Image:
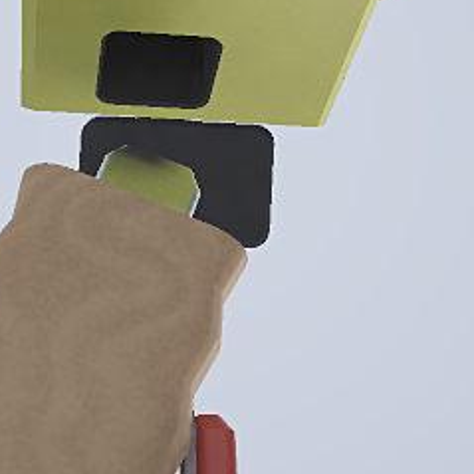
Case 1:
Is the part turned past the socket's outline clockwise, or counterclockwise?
clockwise
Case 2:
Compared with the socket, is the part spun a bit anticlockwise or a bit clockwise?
clockwise
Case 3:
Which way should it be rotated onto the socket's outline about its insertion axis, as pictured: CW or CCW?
CCW
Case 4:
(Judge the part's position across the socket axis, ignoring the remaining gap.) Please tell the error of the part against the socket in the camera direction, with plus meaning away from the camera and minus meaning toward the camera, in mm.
+6.7 mm
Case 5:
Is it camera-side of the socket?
No.
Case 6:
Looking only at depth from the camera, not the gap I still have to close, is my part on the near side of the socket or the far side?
It's on the far side.
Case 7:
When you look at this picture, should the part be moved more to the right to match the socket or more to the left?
right
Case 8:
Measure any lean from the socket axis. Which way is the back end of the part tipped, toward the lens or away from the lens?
Toward the lens
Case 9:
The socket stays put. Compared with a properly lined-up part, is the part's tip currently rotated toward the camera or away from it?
The tip is rotated 3.3° away from the camera.
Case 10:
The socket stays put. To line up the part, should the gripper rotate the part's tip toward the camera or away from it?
Rotate the tip 3.3° toward the camera.
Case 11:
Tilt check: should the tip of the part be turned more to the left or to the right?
left
